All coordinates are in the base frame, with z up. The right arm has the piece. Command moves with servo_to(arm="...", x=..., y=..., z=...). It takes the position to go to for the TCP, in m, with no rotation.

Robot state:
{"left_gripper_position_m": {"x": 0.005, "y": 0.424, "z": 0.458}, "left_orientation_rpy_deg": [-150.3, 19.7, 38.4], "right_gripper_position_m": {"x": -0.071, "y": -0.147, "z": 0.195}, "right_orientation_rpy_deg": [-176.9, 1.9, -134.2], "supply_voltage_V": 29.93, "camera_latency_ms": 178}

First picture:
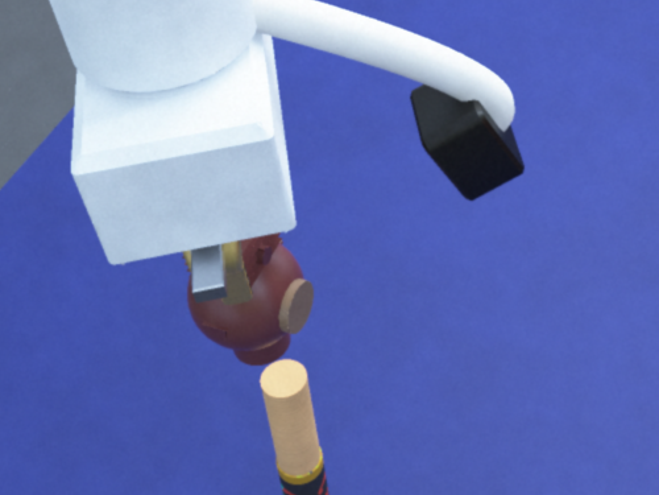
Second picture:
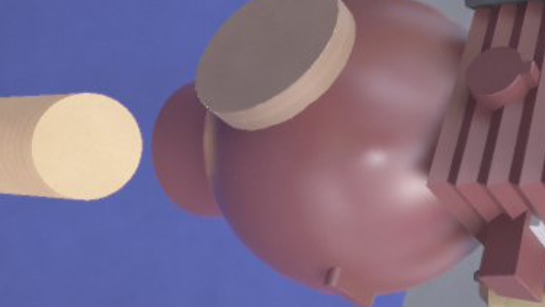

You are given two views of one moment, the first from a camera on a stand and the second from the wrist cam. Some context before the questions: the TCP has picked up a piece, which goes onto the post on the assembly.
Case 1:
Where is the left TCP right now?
{"x": 0.005, "y": 0.424, "z": 0.458}
